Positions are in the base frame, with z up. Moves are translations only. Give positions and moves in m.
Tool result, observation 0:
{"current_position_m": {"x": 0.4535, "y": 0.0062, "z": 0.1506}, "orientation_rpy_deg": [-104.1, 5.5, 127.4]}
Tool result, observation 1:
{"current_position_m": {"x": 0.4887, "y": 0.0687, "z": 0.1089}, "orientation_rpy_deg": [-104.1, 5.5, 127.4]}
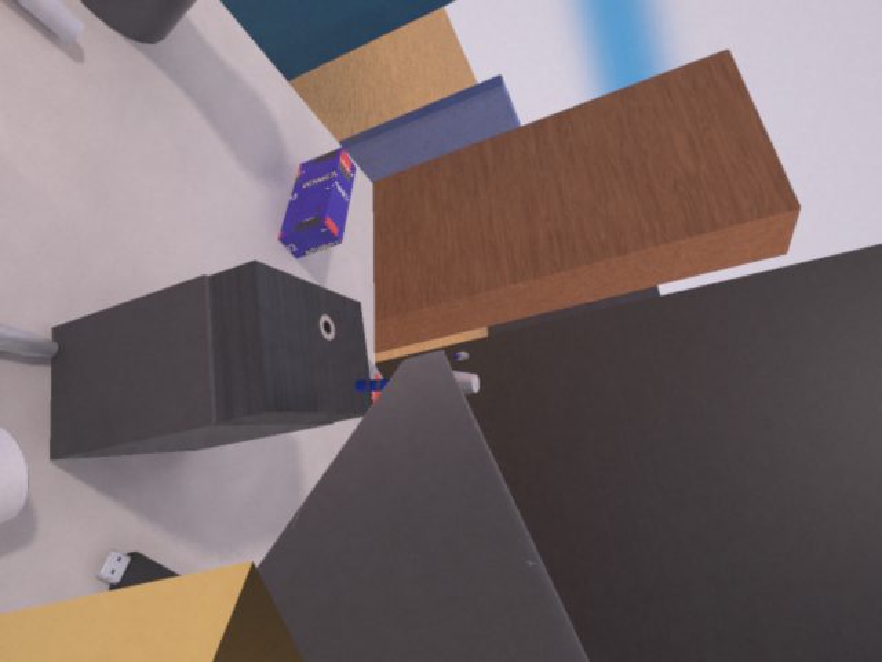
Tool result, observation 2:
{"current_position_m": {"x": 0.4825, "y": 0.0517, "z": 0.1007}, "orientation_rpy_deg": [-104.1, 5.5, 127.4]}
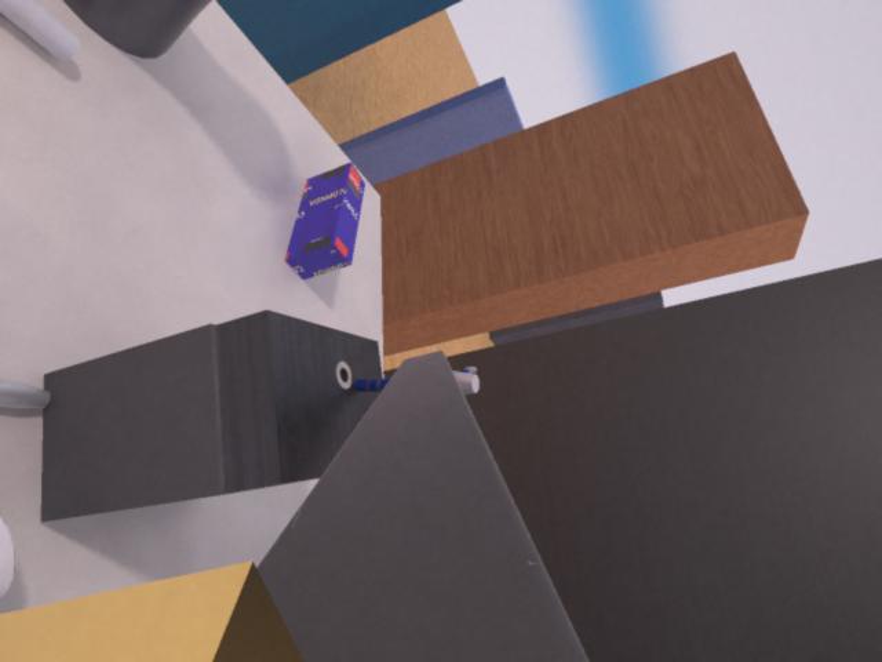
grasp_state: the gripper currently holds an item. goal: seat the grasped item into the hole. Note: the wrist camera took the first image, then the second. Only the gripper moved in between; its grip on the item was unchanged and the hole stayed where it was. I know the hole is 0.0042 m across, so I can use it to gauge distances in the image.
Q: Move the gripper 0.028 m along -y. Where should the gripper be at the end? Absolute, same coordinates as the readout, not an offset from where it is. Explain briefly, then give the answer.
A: Now at {"x": 0.4825, "y": 0.0517, "z": 0.1007}
Move by {"x": 0.0000, "y": -0.0280, "z": 0.0000}
x: 0.4825 + 0.0000 = 0.4825
y: 0.0517 - 0.0280 = 0.0237
z: 0.1007 + 0.0000 = 0.1007
Final answer: {"x": 0.4825, "y": 0.0237, "z": 0.1007}
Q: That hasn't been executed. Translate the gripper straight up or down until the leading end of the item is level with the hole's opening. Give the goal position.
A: {"x": 0.4825, "y": 0.0517, "z": 0.1003}
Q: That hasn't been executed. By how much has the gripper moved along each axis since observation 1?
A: {"x": -0.0062, "y": -0.0170, "z": -0.0082}
